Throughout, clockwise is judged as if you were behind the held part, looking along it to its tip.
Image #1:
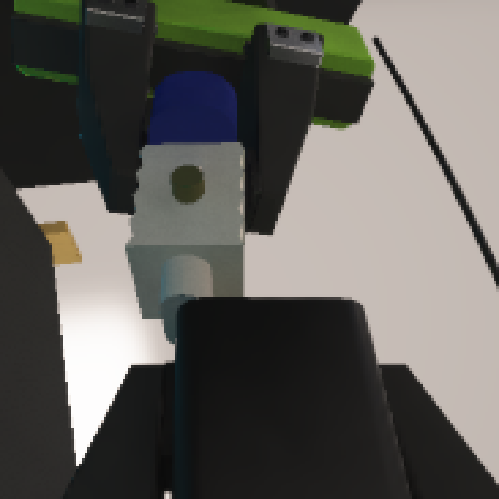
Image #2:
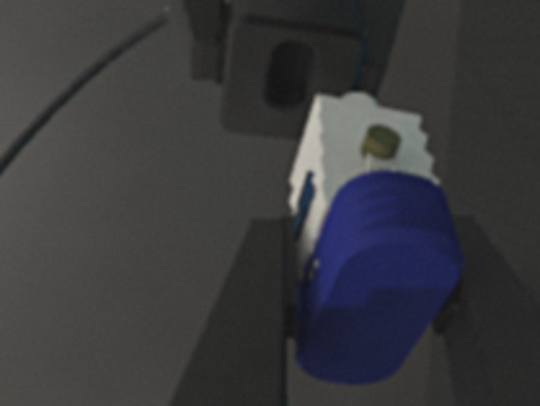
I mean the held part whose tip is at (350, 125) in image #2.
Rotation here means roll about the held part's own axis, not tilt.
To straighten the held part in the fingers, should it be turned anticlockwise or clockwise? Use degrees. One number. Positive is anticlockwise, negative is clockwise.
+14
